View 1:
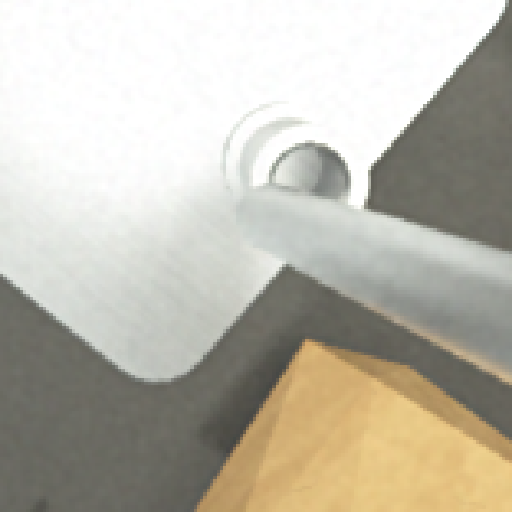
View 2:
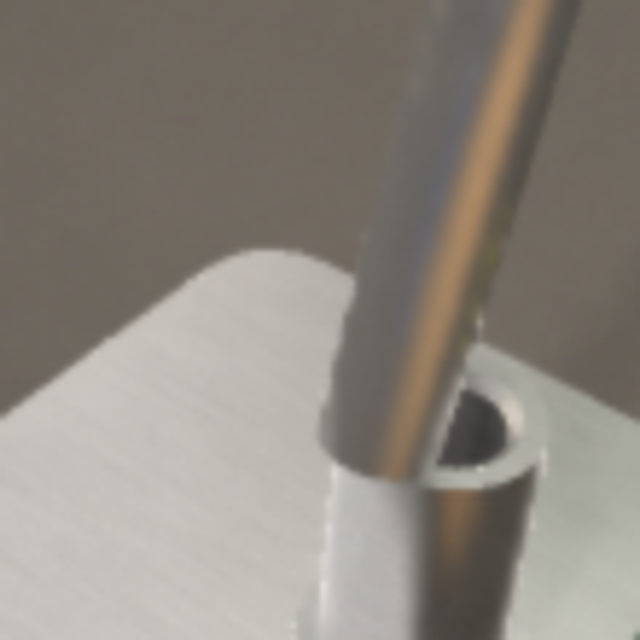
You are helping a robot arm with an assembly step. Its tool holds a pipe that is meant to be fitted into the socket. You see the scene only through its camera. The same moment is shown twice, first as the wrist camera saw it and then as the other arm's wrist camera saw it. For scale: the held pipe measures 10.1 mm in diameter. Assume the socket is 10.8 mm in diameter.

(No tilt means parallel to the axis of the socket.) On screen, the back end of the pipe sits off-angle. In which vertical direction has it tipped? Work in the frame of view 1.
Up

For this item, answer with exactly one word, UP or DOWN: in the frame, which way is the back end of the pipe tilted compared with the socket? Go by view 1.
UP

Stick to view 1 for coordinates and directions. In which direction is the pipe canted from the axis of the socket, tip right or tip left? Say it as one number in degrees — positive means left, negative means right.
7

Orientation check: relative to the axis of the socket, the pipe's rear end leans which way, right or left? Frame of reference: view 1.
right

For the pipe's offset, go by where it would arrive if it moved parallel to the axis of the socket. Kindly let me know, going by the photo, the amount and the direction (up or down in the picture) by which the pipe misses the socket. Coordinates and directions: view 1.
Down, 4.6 mm

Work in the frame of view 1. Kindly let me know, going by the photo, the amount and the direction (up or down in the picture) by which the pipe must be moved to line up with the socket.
Up, 4.6 mm
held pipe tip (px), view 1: (269,216)
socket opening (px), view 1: (310,183)
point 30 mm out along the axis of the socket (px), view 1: (340,208)
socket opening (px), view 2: (445,415)
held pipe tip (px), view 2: (378,438)
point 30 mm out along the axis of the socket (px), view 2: (493,107)
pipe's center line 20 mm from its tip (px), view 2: (437,232)
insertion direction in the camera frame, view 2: [-0.10, 0.77, 0.63]
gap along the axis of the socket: 1.7 mm
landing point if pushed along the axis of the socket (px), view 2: (376,454)
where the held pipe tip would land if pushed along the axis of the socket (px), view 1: (268,214)

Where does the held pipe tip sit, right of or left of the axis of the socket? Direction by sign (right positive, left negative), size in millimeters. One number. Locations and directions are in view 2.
-5.1

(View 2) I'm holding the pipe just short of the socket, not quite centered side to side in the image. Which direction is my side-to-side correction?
Rightward.
